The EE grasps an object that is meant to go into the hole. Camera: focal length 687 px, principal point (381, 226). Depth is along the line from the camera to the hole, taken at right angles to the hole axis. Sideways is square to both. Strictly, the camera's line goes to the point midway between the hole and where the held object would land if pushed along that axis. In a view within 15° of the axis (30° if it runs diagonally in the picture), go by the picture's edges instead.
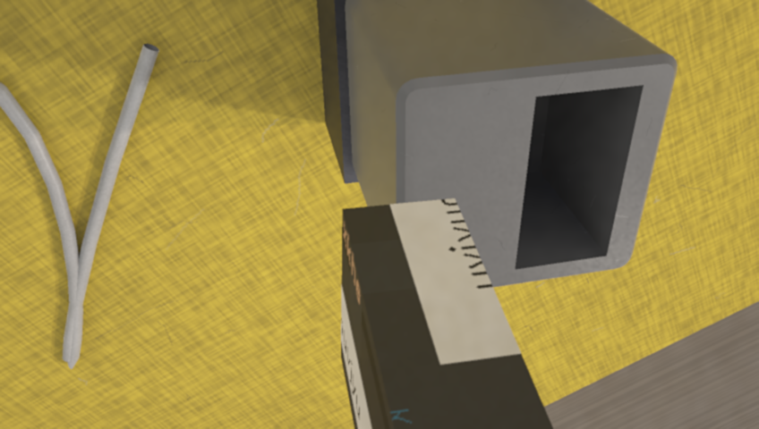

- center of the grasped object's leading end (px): (392, 284)
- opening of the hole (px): (574, 183)
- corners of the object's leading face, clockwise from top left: (342, 208), (454, 197), (432, 344), (340, 356)
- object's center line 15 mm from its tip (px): (412, 353)
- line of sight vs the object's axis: 49°
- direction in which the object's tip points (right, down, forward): [-0.19, -0.66, 0.72]
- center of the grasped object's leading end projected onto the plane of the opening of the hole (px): (372, 226)
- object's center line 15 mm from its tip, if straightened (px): (413, 345)
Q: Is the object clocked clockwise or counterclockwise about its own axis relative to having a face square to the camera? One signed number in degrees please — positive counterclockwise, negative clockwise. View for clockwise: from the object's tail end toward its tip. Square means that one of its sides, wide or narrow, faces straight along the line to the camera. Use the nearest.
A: -14
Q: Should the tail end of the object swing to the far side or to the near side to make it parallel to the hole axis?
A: near side
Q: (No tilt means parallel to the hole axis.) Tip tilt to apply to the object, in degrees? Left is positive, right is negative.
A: +4°
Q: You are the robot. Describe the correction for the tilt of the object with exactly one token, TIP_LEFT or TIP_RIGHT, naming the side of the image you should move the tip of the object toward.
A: TIP_LEFT
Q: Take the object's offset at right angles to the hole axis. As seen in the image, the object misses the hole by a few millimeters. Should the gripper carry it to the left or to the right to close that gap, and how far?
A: To the right, 38.0 mm
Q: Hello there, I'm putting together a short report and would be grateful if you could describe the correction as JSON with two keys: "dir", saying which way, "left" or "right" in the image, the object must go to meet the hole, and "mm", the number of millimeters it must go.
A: {"dir": "right", "mm": 38.0}
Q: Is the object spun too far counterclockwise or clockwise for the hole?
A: Clockwise
